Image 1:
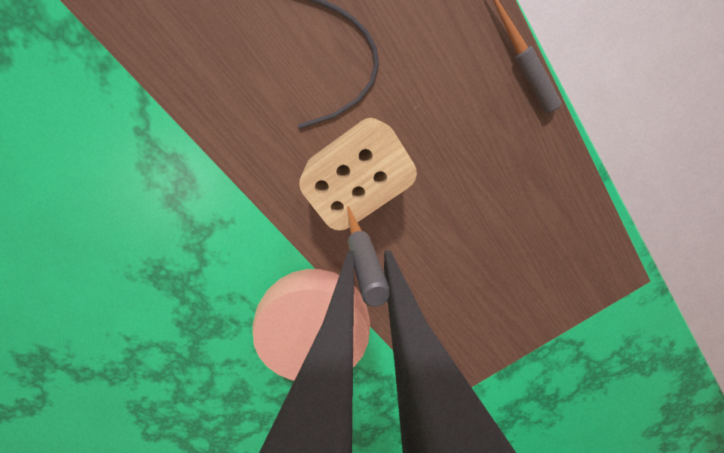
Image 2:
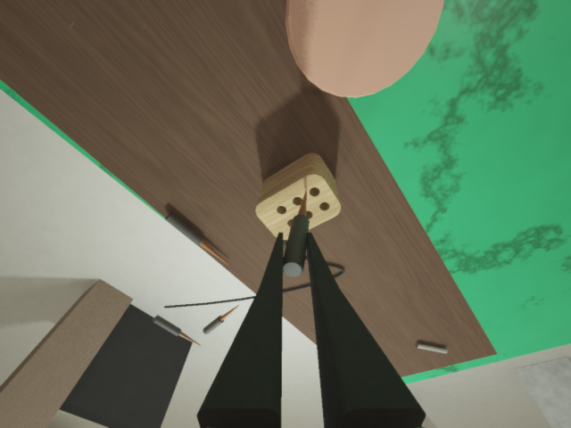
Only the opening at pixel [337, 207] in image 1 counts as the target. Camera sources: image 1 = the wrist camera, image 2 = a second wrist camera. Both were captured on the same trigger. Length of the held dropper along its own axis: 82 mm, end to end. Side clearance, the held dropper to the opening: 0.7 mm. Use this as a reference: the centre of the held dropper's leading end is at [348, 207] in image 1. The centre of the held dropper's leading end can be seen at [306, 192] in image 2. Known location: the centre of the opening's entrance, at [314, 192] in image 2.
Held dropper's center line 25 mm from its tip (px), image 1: [354, 225]
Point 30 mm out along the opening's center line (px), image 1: [337, 226]
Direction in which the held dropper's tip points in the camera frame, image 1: [-0.14, -0.42, 0.90]
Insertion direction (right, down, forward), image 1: [-0.06, -0.36, 0.93]
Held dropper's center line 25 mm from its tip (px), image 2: [303, 208]
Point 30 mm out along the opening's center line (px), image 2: [316, 215]
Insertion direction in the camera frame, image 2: [0.06, -0.55, 0.83]
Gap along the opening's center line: 0.2 mm
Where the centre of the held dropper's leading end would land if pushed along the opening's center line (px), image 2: [306, 192]
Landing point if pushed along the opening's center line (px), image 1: [348, 206]
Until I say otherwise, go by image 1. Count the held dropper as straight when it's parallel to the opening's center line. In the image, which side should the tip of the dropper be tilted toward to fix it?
Right
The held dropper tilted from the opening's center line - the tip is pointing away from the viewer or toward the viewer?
Toward
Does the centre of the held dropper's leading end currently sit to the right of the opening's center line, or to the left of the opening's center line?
Right
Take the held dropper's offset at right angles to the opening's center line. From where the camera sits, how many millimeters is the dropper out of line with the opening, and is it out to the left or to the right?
6.1 mm, to the right
